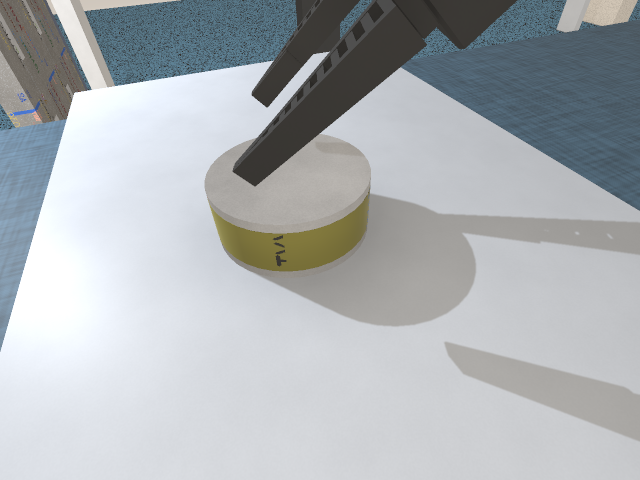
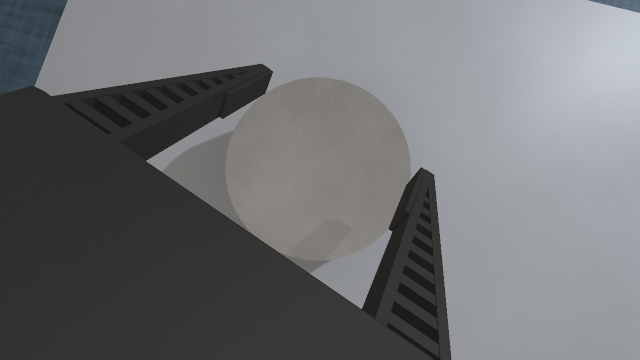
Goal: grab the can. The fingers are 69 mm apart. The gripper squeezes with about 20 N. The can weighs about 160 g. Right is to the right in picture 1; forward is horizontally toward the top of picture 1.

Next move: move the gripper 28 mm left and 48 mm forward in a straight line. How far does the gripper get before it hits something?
All the way
